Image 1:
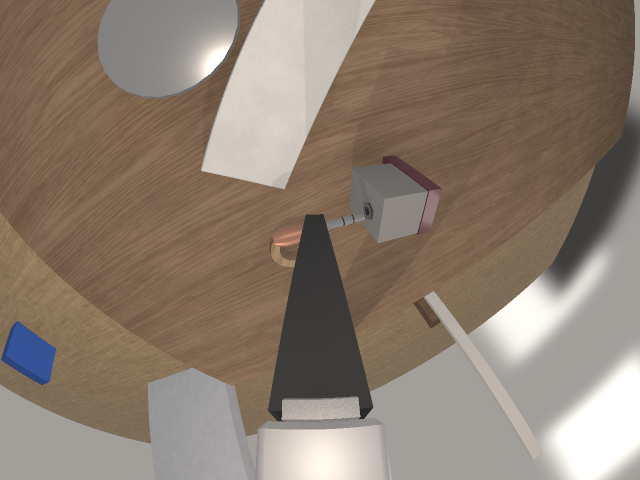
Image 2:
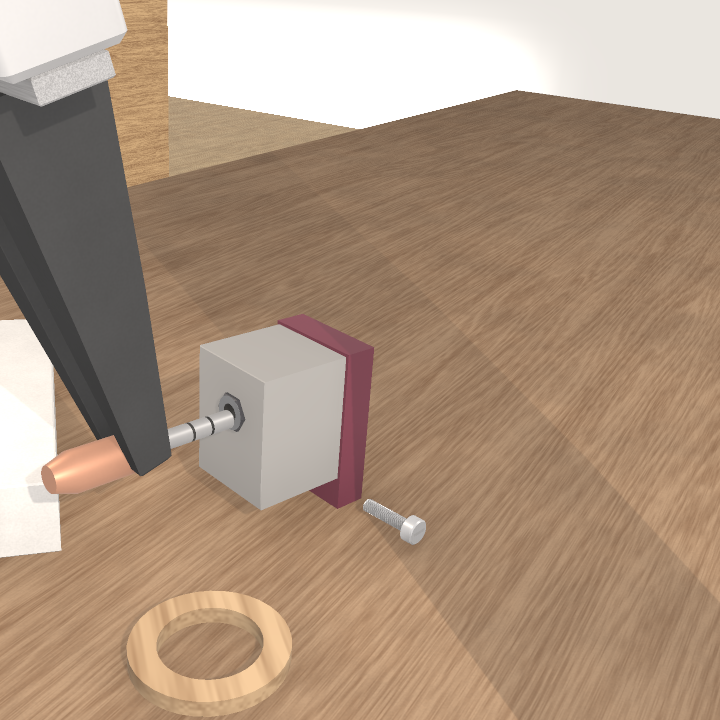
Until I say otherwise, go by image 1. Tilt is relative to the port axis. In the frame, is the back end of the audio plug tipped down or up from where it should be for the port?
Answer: down
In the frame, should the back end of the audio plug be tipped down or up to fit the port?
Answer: up
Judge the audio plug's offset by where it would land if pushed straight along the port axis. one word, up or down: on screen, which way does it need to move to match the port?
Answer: up
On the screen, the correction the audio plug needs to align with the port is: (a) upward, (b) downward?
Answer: (a) upward
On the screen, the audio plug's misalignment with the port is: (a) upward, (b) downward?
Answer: (b) downward
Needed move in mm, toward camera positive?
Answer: 2 mm
